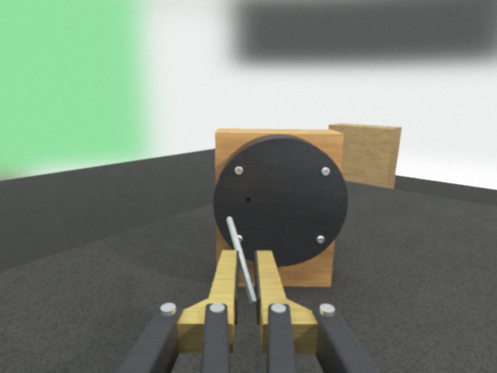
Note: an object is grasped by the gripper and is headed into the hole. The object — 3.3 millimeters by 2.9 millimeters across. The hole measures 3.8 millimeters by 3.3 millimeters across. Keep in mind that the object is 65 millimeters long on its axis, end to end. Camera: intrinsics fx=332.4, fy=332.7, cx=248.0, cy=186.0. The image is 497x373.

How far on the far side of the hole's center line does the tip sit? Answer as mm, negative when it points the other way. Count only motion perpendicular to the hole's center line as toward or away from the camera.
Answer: 3.4
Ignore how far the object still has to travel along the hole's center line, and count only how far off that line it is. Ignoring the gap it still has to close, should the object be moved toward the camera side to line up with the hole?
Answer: Yes
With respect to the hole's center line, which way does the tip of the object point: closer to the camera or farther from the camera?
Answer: Closer
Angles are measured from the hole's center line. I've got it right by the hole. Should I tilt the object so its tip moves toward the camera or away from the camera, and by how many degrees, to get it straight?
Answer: Tip away from the camera, 9°
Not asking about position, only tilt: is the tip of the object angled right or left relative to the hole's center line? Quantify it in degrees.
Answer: 11° left
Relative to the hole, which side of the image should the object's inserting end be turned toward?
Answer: Right
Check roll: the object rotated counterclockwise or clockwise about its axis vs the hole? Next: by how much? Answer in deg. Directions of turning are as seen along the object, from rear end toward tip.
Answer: Unclear from this view: somewhere between 6° clockwise and 41° counterclockwise. I'd look again from closer, or from another side.
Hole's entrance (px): (248, 200)
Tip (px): (229, 218)
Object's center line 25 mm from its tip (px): (236, 244)
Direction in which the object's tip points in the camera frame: [-0.20, -0.41, 0.89]
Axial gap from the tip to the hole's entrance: 25.7 mm
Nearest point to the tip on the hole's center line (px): (248, 214)
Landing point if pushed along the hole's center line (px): (231, 204)
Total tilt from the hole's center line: 14°
